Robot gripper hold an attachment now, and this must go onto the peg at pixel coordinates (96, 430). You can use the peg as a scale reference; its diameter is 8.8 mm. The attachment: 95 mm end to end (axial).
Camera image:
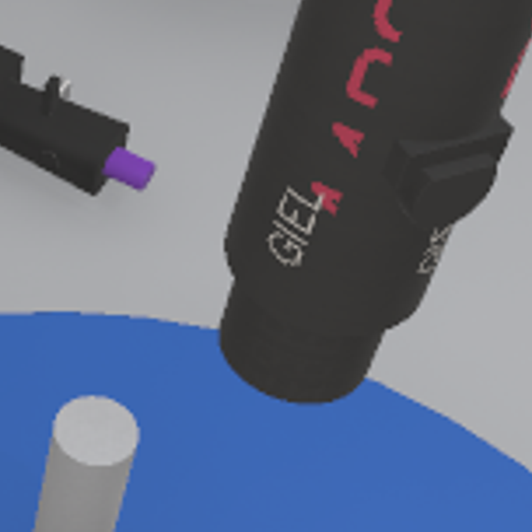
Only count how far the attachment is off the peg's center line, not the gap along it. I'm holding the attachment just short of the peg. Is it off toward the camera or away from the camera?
It's off away from the camera.
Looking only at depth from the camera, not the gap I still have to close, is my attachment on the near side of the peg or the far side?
It's on the far side.
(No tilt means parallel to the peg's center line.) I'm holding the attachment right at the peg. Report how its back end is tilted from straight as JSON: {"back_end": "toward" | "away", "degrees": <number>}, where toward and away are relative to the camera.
{"back_end": "away", "degrees": 5}
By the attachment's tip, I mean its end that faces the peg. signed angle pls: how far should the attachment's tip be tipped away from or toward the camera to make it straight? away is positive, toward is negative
+5°
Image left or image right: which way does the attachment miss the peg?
Image right
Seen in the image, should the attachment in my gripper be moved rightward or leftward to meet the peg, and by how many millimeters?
Leftward, 16.8 mm
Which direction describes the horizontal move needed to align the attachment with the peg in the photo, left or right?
Left
